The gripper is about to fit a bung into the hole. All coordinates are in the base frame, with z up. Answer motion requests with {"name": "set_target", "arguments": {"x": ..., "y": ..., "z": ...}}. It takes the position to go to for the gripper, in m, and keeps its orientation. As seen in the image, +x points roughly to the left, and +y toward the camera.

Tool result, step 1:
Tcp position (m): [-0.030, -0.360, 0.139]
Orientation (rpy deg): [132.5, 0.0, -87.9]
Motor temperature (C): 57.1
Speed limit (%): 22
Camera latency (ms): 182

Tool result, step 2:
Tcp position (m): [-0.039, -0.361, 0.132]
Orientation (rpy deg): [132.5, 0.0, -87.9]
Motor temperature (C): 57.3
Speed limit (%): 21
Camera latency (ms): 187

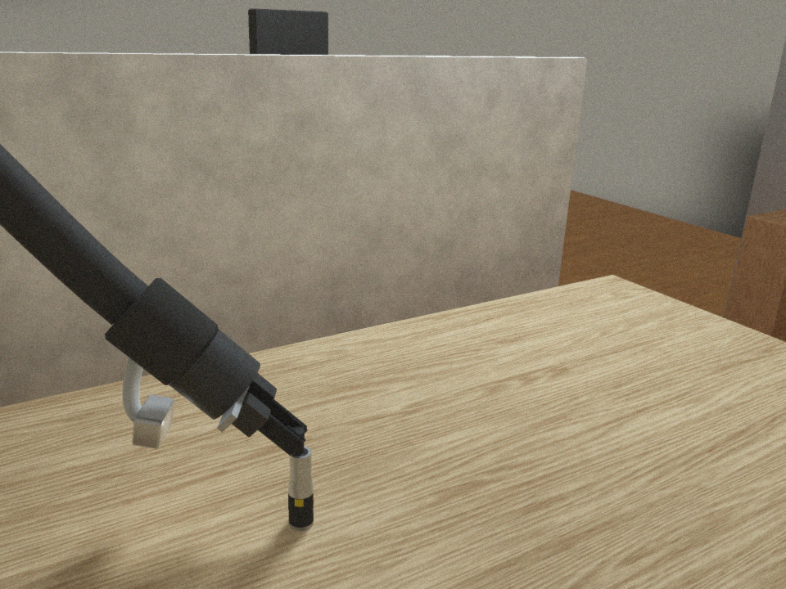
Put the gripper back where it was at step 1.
{"name": "set_target", "arguments": {"x": -0.030, "y": -0.360, "z": 0.139}}
